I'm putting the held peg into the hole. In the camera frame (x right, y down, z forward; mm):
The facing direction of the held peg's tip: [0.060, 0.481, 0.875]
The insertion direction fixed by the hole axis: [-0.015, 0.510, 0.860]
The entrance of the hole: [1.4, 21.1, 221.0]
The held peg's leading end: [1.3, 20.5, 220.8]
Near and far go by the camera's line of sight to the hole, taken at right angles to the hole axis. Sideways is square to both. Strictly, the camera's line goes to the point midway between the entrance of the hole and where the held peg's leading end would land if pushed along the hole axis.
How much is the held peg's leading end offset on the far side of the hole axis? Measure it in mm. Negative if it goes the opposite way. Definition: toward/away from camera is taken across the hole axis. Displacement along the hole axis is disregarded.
0
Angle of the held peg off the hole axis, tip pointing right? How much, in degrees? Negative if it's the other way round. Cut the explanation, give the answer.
4
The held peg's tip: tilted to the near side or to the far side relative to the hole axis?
far side
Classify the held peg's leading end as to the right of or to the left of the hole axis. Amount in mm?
0 mm
